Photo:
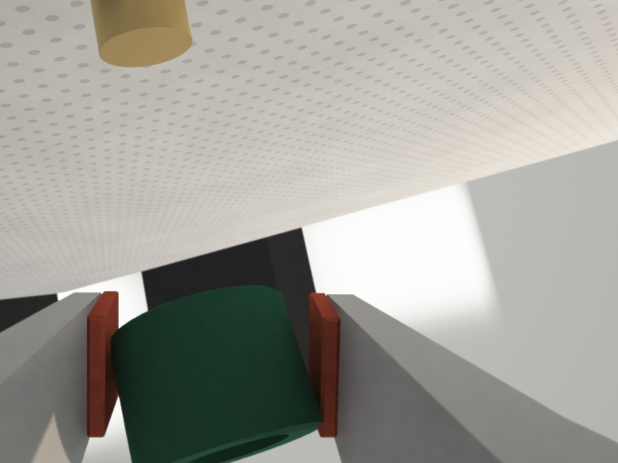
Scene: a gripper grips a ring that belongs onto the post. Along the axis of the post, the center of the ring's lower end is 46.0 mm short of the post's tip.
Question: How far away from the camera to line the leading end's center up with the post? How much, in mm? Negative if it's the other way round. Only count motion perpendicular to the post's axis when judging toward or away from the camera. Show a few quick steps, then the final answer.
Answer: Leading end at [197, 321], post at [146, 48]
Gap along the axis ≈ 46.0 mm
Pushed straight on, it lands at [146, 43]
Its miss has a component of 4.8 px toward the camera
Scale that way ≈ 2.43 px/mm
Offset = 4.8 / 2.43 = 2.0 mm
So: +2.0
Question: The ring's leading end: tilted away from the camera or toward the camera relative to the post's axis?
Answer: Away
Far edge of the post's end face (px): [149, 65]
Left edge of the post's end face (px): [99, 55]
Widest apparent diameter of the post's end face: 94 px
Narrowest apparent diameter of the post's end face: 38 px
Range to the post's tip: 11.9 cm
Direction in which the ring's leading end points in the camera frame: [-0.28, -0.85, 0.45]
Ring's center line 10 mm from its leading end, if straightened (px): [209, 388]
